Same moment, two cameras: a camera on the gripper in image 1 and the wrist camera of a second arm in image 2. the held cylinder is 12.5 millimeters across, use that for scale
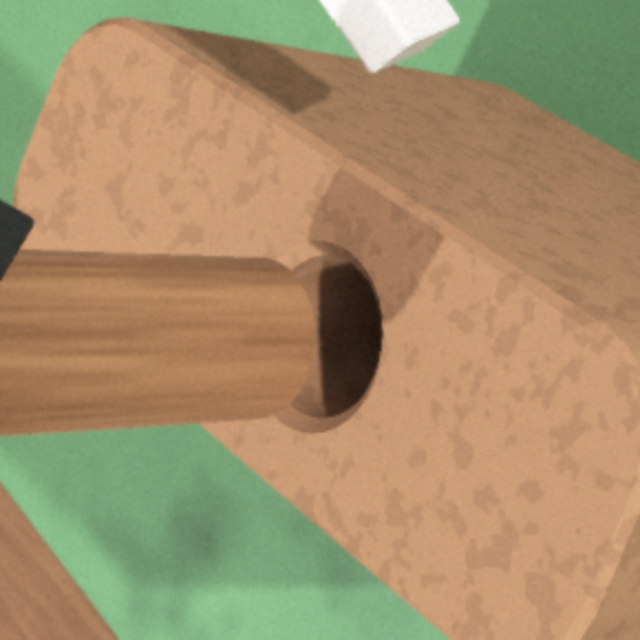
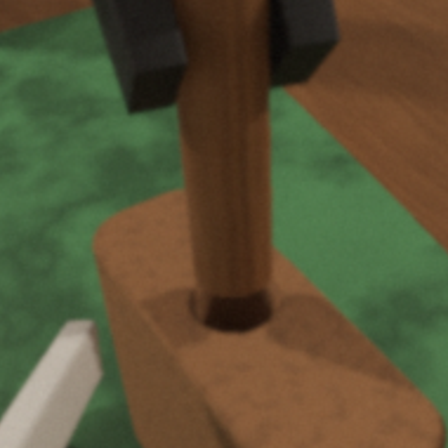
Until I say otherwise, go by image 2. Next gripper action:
It's lined up and straight, so push it straight in.

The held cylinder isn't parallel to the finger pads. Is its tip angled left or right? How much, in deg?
0°
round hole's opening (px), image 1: (312, 336)
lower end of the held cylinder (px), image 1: (256, 337)
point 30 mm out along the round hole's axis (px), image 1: (4, 337)
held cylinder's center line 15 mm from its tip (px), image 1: (106, 339)
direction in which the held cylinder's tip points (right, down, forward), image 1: [0.59, 0.15, 0.79]
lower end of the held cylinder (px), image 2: (233, 270)
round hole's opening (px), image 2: (235, 299)
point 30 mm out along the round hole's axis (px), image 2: (225, 143)
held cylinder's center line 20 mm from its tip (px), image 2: (226, 164)
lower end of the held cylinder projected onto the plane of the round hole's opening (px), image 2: (235, 299)
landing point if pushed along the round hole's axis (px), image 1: (313, 337)
